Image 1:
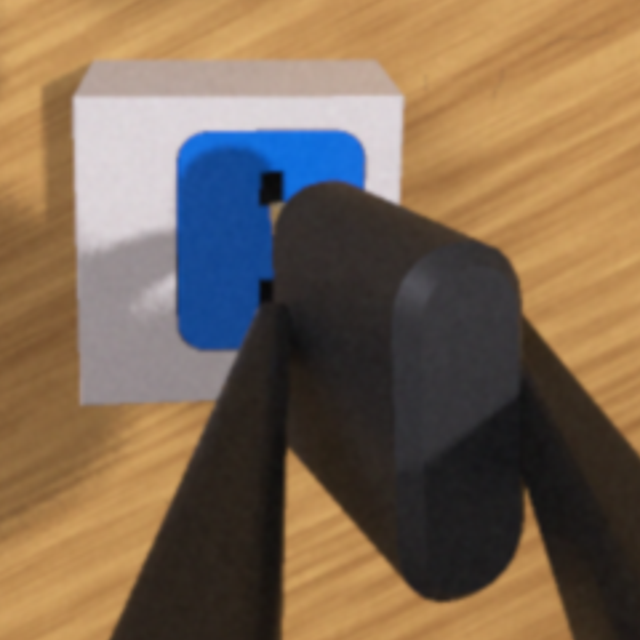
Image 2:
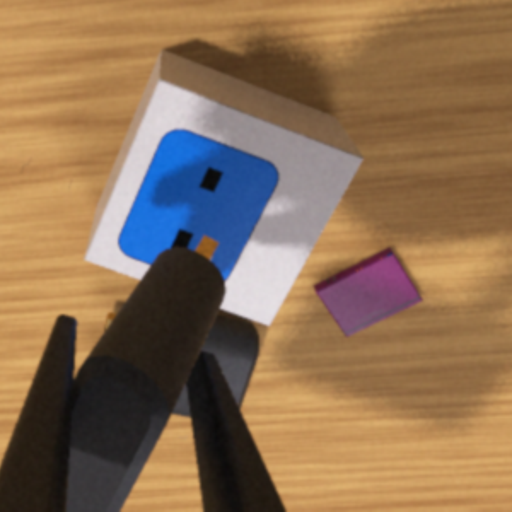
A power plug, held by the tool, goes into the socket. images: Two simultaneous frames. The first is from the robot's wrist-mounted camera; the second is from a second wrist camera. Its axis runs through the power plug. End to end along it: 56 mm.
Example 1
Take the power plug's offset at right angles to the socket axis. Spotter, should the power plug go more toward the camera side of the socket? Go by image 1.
No
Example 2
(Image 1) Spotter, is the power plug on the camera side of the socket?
Yes
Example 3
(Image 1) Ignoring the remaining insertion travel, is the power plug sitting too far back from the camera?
No.
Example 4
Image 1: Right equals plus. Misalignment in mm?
1.1 mm
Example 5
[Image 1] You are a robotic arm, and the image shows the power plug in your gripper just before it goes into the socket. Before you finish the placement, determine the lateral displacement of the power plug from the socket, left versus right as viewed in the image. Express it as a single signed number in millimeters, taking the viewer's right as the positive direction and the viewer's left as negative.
+1.1 mm
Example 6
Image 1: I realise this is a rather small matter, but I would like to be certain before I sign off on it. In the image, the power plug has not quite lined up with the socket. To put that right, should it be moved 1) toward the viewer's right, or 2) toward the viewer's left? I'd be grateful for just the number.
2
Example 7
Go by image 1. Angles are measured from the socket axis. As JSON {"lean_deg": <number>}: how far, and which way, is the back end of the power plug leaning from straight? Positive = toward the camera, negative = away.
{"lean_deg": 5}
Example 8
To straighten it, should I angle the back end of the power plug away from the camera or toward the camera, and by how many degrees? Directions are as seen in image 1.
Away from the camera, 5 degrees
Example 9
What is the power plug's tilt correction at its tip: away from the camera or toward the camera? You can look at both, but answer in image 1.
The tip needs 5° toward the camera.
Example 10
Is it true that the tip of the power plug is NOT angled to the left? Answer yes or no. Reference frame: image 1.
no
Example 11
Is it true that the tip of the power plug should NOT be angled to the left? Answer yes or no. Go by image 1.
yes
